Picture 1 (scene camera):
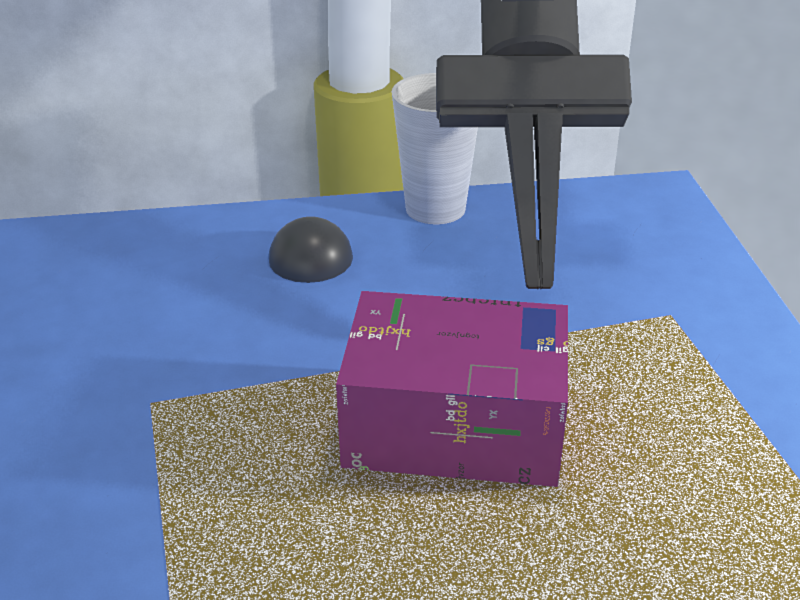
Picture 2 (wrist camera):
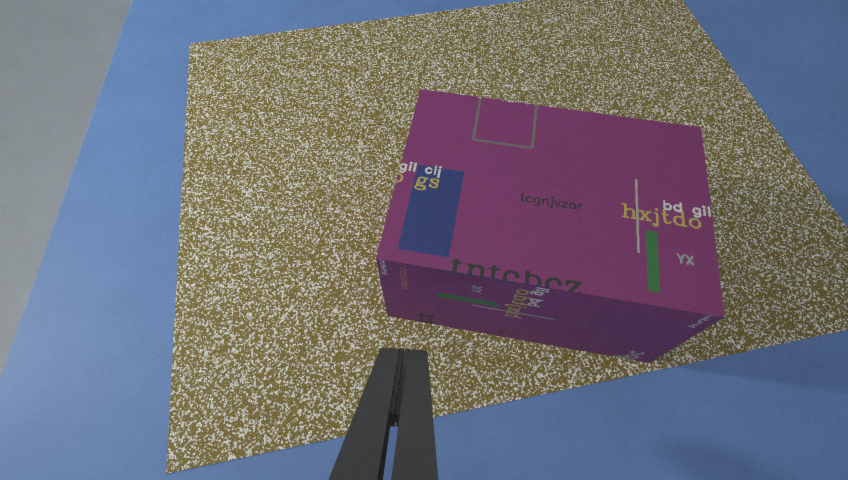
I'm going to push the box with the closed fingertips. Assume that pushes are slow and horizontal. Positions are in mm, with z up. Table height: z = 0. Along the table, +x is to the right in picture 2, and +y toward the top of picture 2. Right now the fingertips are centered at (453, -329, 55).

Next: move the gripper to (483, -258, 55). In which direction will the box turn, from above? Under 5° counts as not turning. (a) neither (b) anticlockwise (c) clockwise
c

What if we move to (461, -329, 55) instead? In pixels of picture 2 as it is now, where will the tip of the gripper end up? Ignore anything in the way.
(424, 354)

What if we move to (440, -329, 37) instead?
(372, 366)
